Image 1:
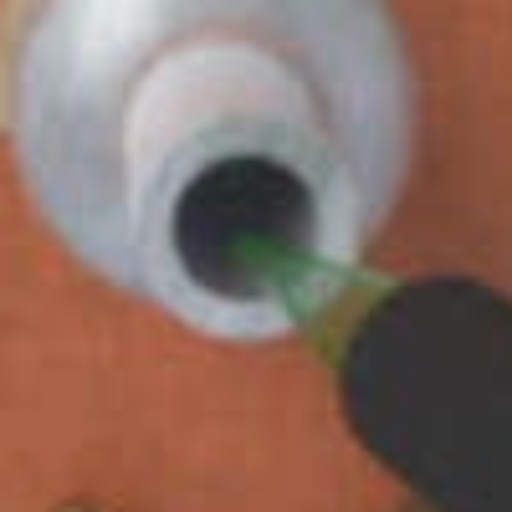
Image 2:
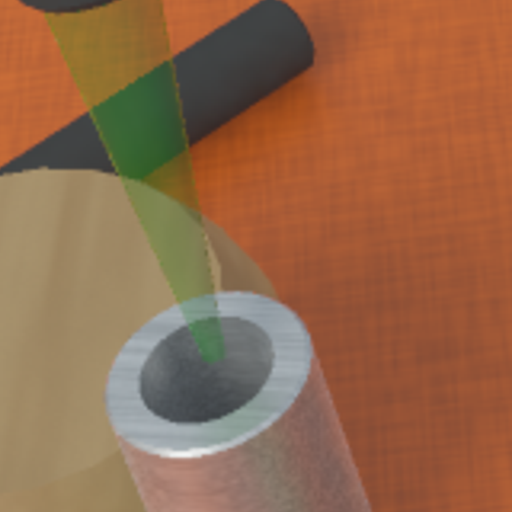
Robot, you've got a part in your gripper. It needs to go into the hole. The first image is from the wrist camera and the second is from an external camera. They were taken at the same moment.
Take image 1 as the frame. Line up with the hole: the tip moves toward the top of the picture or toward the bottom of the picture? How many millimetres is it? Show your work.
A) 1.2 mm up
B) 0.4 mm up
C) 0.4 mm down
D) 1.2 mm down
Tip at [247, 246], hole at [247, 229]
Gap along the axis ≈ 1.4 mm
Pushed straight in, it lands at [246, 243]
Its miss has a component of 13.5 px toward the bottom of the picture
Scale that way ≈ 11.71 px/mm
Offset = 13.5 / 11.71 = 1.2 mm
=> A
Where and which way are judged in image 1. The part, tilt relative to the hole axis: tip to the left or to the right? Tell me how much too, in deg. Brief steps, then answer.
Tip at [247, 246]
30 mm back along its center line: [381, 339]
If it were straight, that would be at [275, 348]
The difference has a component of 107.9 px to the right
At about 14.06 px/mm, that's 107.9 / 14.06 = 7.7 mm
Its back end leans asin(7.7 / 30) = 15° that way, so its tip points to the left
=> left, 15°
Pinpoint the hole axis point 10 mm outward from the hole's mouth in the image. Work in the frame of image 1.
[255, 258]
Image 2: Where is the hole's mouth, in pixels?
[206, 369]
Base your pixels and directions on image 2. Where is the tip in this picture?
[215, 355]
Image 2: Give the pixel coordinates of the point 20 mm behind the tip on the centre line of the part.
[154, 165]
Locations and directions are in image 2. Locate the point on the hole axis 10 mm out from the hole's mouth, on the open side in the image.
[177, 292]
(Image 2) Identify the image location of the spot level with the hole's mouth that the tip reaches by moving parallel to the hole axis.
[218, 366]
